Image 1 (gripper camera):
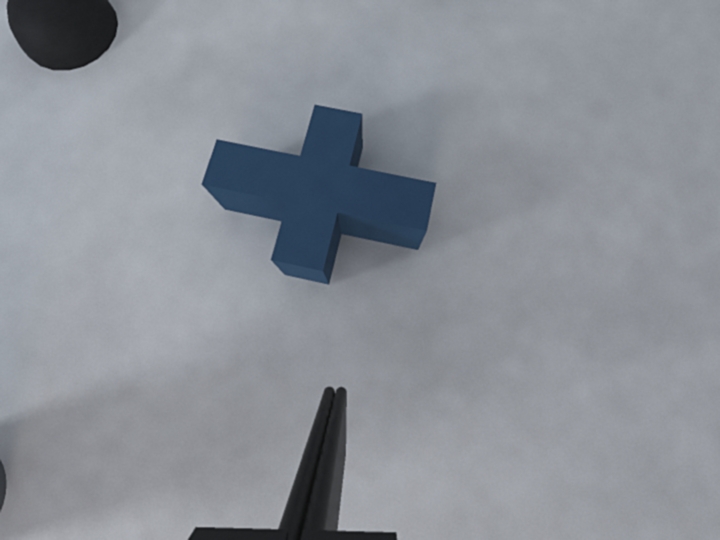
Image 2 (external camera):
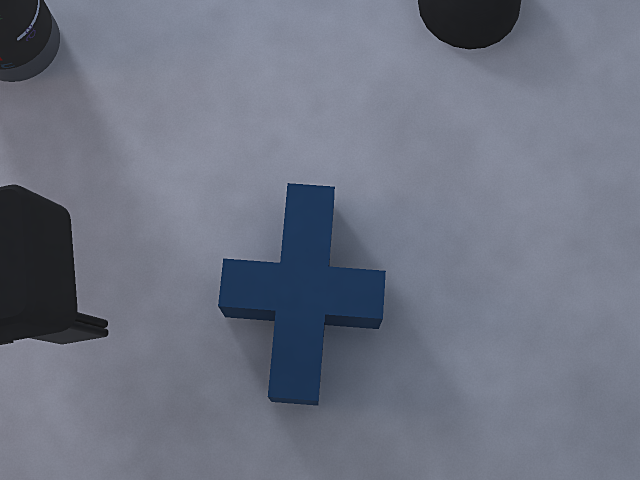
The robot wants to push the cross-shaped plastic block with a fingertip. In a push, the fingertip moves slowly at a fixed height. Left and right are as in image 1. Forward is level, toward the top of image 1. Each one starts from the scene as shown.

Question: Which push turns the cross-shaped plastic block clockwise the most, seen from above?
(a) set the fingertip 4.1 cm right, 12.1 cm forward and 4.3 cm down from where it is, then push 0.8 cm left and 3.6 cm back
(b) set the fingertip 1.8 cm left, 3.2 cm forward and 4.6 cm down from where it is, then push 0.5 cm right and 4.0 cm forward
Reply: (a)

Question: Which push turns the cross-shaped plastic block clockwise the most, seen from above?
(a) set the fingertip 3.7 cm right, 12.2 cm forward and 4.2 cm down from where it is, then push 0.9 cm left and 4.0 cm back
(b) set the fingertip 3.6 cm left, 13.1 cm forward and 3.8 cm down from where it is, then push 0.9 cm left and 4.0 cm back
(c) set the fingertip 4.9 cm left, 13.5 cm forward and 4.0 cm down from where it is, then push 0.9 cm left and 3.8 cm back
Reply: (a)

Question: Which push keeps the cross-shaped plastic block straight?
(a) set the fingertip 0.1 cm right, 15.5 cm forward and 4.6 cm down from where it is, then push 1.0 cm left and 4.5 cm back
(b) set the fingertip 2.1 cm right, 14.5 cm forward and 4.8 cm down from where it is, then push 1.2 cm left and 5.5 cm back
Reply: (a)

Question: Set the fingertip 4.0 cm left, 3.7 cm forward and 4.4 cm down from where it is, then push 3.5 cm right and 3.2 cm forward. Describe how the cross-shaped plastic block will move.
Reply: It slides, and turns counterclockwise by about 20° (seen from above).

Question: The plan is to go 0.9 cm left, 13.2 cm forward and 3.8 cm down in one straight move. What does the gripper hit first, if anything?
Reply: The cross-shaped plastic block

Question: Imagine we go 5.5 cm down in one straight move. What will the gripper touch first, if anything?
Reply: The table

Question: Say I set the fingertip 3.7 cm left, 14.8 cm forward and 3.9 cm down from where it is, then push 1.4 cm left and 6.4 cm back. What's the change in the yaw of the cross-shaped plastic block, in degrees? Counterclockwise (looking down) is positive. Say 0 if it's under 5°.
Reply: 46

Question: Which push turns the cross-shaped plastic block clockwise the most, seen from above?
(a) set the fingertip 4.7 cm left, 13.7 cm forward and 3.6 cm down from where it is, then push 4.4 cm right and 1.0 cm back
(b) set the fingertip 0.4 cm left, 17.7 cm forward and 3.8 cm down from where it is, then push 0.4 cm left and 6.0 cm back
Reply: (a)
